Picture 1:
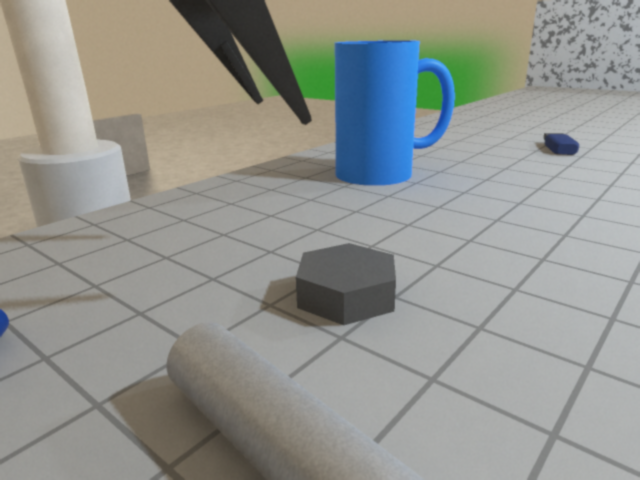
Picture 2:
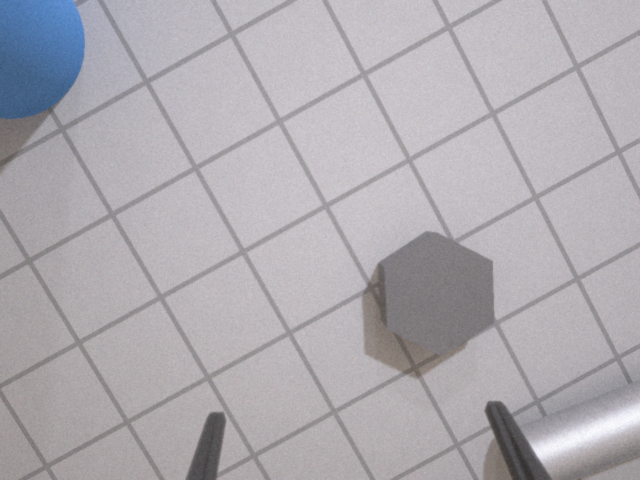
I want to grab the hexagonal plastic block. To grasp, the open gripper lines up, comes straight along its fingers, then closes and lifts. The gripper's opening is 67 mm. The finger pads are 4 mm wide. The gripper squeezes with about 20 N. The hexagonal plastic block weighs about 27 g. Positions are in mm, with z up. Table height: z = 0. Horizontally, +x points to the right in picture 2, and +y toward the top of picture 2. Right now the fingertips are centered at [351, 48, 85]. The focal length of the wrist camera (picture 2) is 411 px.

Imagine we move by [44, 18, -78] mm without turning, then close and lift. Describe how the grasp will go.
It's held firmly, and lifts cleanly.
